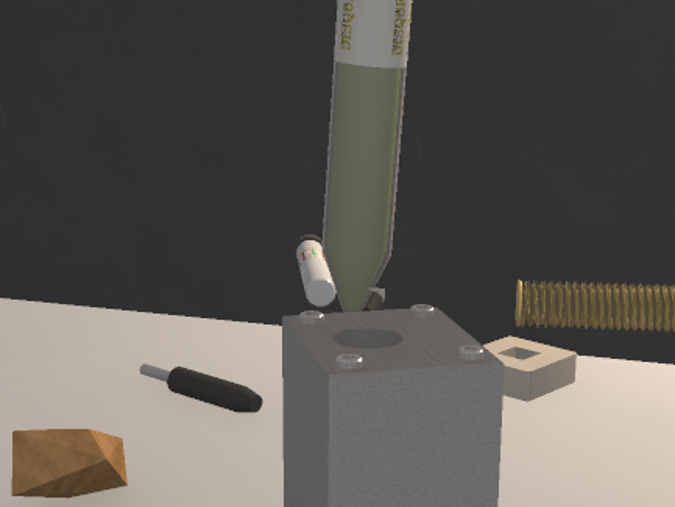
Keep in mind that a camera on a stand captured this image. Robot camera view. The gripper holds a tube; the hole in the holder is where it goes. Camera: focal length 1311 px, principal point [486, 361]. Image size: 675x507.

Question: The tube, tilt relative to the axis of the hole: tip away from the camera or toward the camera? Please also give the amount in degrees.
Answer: 0 degrees
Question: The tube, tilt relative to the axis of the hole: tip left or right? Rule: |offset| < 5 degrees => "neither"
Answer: neither
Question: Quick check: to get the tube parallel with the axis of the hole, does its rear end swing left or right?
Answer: left
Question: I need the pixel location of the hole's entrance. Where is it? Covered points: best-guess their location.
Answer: [367, 338]
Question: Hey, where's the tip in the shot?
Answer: [352, 312]
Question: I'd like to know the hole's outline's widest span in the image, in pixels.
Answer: 70 px
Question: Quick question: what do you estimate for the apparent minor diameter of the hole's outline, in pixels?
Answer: 20 px
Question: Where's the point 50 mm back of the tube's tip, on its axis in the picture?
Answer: [369, 73]
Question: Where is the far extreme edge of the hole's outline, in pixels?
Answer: [367, 328]
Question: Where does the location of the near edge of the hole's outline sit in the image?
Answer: [367, 348]
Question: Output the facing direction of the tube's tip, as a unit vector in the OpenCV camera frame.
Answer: [-0.10, 0.95, 0.30]
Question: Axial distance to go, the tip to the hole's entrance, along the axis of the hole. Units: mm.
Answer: 5.7 mm
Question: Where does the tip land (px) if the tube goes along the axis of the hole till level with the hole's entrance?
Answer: [351, 337]
